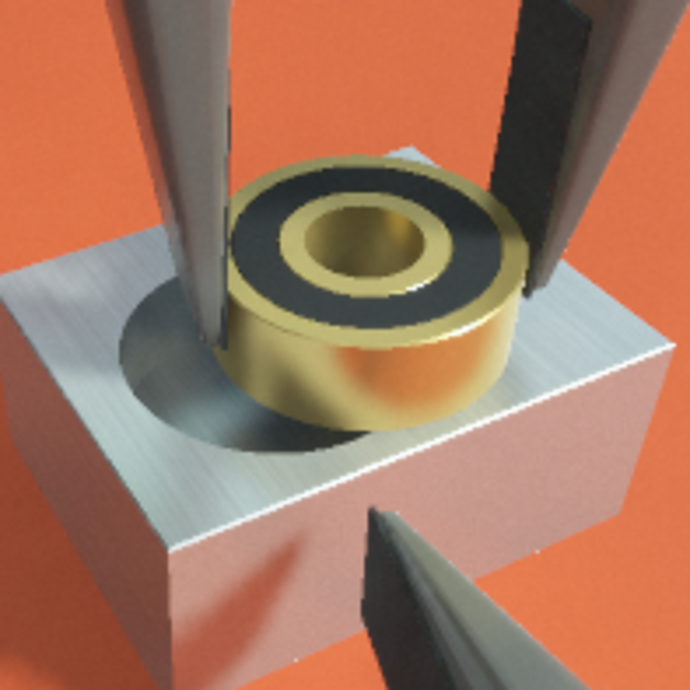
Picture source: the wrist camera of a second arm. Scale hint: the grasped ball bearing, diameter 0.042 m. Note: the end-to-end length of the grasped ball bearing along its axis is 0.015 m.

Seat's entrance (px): (270,345)
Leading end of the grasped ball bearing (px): (357,324)
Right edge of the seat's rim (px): (426,356)
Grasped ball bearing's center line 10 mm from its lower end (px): (361,269)
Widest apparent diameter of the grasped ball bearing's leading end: 301 px
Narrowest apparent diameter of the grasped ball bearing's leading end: 195 px
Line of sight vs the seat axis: 49.9°
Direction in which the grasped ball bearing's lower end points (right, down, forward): [0.07, 0.73, 0.68]

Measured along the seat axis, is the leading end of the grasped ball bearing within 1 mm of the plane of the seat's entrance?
Yes
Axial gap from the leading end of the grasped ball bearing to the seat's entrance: 1.0 mm
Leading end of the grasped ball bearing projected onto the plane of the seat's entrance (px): (356,329)

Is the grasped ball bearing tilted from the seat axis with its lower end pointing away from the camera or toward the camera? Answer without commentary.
Away

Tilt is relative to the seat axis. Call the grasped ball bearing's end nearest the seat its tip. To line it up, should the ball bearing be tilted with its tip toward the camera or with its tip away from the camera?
Tilt it 2.0° with its tip toward the camera.

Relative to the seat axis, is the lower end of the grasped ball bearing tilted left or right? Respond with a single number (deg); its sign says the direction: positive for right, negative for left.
1.0

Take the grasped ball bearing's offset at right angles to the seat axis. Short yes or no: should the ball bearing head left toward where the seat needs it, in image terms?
Yes

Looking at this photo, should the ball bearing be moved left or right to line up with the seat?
It should be moved left.

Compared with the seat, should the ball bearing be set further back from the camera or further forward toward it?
Further forward

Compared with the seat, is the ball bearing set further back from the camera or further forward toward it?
Further back
